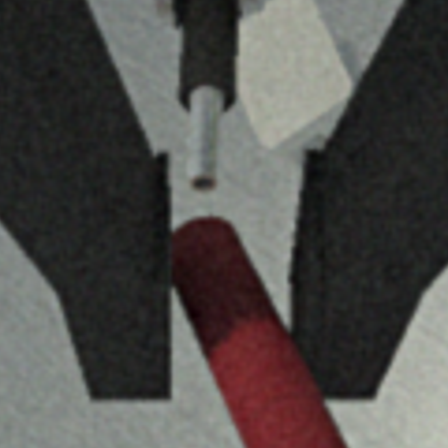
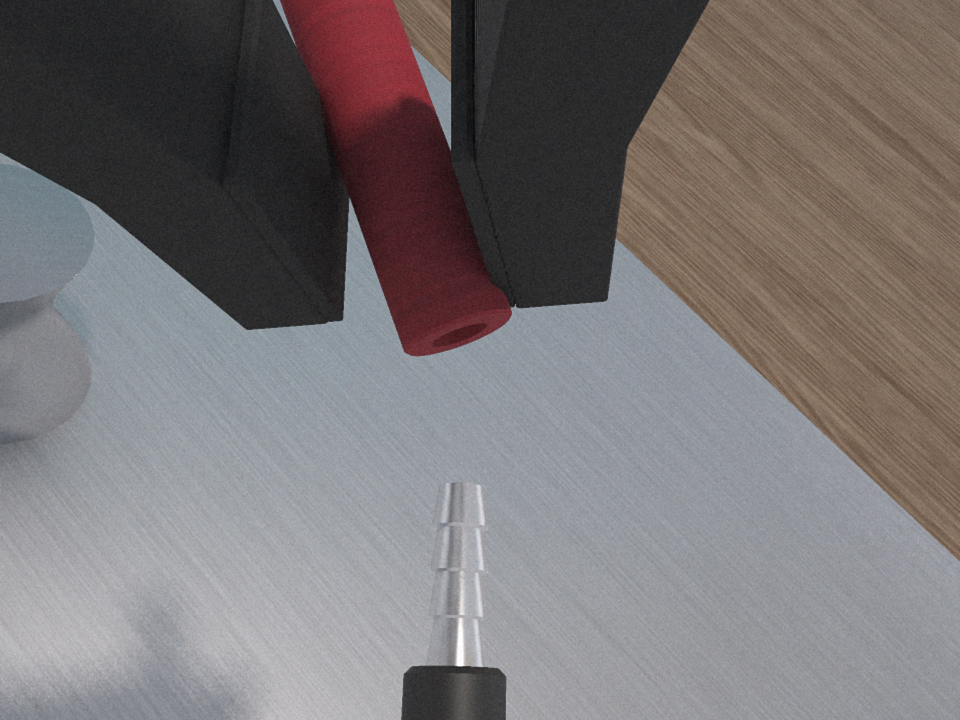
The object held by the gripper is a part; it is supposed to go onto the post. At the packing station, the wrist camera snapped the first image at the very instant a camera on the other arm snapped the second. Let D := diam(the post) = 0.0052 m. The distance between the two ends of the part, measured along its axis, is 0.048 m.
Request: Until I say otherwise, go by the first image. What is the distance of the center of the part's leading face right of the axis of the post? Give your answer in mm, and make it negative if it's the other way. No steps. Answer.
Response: 0
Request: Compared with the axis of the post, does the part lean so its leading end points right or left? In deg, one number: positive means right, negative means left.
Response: -19
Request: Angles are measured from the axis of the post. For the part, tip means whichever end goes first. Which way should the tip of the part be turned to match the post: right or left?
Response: Right
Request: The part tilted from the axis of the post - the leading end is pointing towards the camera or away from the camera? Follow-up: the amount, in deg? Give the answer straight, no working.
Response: 15 degrees away
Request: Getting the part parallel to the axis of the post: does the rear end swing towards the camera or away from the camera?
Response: away
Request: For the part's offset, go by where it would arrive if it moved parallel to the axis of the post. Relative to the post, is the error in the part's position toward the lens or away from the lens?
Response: Toward the lens
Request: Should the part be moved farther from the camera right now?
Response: Yes
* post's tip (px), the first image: (203, 183)
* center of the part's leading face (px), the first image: (199, 247)
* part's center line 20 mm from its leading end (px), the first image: (246, 346)
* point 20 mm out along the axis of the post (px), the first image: (197, 300)
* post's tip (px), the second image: (460, 487)
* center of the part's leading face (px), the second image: (459, 335)
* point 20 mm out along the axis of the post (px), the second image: (466, 292)
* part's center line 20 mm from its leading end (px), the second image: (391, 148)
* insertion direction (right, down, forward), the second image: [-0.02, 0.93, -0.37]
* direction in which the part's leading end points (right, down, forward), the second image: [0.34, 0.92, -0.18]
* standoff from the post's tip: 14 mm
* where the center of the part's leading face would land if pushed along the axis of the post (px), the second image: (454, 478)
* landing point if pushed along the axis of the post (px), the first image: (202, 167)
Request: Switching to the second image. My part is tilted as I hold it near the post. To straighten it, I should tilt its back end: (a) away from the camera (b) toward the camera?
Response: a
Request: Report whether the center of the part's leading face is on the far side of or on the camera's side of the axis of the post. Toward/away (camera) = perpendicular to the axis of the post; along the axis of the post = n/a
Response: camera's side
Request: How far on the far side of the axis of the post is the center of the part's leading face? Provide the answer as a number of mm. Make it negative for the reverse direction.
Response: -3
